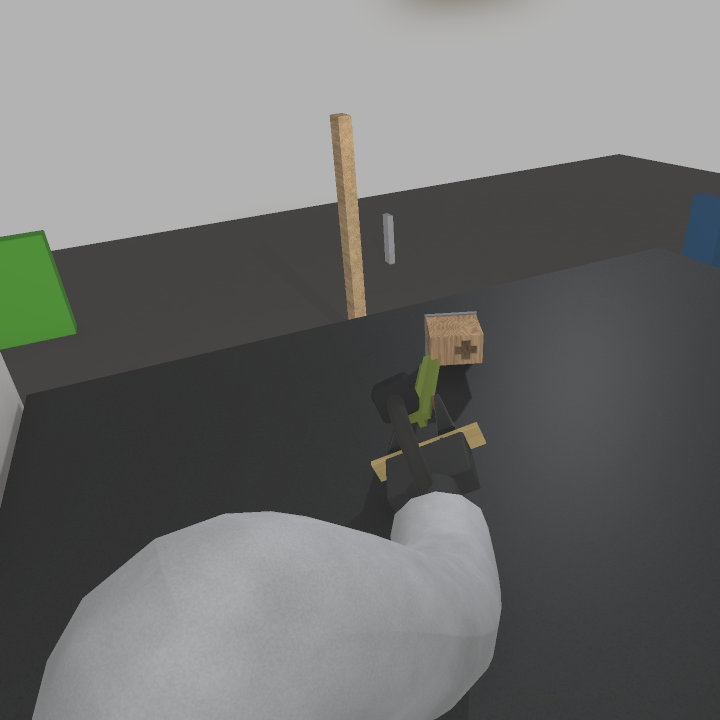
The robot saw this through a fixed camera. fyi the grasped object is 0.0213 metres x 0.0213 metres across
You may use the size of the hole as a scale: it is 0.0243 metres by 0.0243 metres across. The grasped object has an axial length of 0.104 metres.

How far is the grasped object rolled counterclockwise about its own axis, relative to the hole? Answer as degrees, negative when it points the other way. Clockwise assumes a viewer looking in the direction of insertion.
+22

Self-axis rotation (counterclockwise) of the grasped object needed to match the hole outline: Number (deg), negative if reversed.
-22

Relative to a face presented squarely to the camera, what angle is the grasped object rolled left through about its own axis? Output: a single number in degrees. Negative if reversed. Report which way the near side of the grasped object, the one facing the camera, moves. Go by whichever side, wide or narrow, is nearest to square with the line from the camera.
+32

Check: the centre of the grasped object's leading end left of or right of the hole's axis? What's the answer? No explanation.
Left

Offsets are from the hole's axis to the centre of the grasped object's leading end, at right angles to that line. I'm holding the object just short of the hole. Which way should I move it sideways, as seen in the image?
Right.

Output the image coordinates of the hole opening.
[466, 350]

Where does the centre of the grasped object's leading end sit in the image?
[430, 363]

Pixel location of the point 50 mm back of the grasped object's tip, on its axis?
[425, 387]

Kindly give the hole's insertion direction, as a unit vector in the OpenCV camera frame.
[0.01, -0.49, 0.87]

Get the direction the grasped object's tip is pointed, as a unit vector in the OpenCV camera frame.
[0.20, -0.50, 0.84]

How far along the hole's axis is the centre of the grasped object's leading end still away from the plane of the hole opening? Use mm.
19.9 mm

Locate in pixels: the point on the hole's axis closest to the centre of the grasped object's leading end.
[468, 359]

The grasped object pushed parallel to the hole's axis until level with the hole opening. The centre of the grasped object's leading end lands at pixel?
[428, 354]
